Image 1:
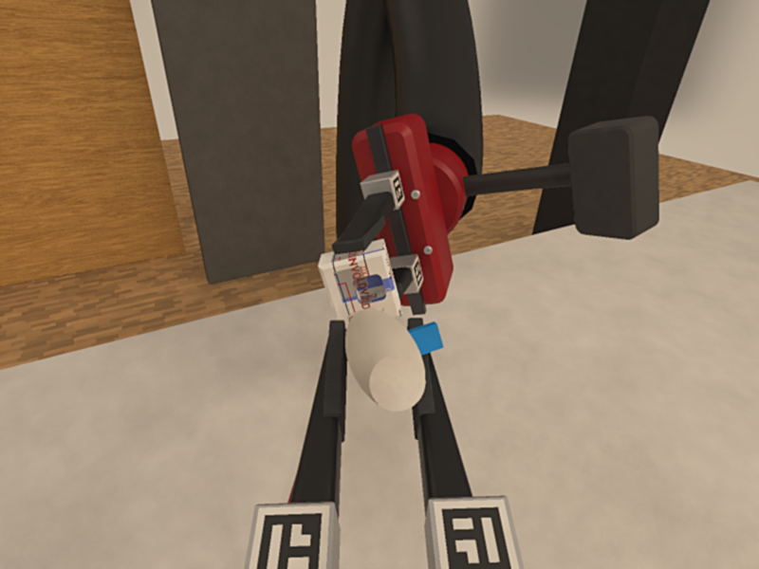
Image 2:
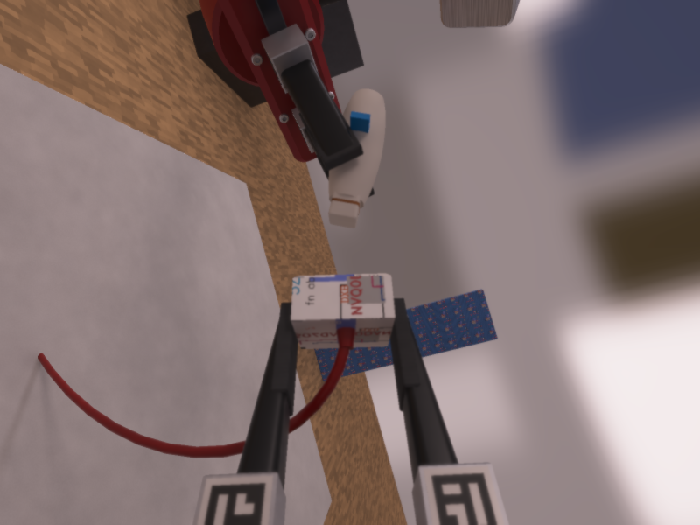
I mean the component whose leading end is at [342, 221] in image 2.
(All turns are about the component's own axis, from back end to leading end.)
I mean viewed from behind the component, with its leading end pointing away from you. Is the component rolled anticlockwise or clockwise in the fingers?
Anticlockwise
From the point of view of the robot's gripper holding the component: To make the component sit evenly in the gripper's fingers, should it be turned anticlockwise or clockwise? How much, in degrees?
Clockwise, 15°
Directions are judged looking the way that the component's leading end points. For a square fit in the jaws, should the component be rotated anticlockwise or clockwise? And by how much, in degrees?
Clockwise, 15°
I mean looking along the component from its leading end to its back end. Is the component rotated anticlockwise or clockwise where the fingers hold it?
Clockwise
